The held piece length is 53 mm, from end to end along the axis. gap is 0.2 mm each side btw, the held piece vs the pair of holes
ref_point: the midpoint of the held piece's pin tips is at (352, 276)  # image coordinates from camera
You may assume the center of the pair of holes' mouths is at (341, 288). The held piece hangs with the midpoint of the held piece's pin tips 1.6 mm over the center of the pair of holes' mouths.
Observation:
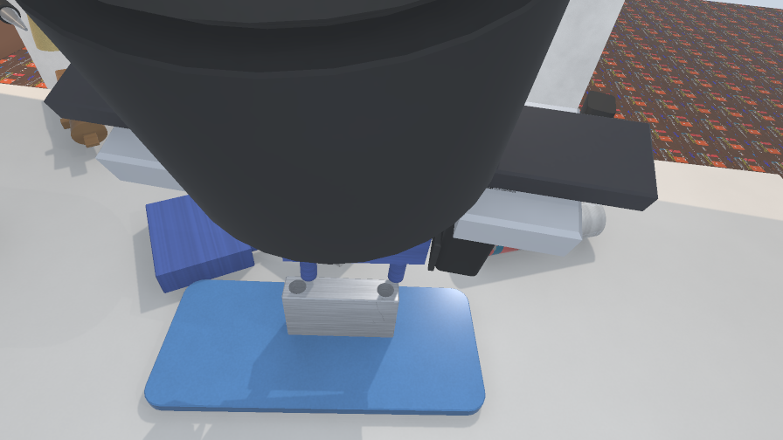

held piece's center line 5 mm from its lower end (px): (353, 268)
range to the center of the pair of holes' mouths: 14.9 cm
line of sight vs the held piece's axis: 35 deg
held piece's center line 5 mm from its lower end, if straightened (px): (352, 267)
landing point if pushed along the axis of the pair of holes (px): (352, 279)
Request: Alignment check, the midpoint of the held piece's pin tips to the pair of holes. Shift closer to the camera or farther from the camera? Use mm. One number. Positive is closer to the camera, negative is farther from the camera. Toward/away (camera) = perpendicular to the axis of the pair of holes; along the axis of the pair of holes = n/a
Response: 4.0
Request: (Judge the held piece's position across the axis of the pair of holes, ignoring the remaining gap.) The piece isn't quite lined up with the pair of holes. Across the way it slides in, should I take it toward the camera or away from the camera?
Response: toward
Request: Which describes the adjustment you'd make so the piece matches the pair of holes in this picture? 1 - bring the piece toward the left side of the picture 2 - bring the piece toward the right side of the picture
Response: 1
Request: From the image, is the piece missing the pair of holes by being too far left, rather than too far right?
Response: No
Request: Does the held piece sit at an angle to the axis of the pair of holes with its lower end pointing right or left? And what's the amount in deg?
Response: left, 2 deg
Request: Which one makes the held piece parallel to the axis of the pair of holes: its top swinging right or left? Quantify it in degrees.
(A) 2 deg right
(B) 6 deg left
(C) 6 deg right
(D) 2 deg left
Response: D
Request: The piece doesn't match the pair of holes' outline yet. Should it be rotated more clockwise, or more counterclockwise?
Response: It should be rotated more clockwise.
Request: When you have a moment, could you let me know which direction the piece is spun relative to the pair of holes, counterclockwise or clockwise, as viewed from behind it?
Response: Counterclockwise
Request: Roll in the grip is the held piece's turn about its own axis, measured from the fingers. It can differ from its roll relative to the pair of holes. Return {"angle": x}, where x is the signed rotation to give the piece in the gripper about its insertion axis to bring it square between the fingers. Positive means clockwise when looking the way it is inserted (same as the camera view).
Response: {"angle": 13}
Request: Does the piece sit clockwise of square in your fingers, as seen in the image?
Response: No
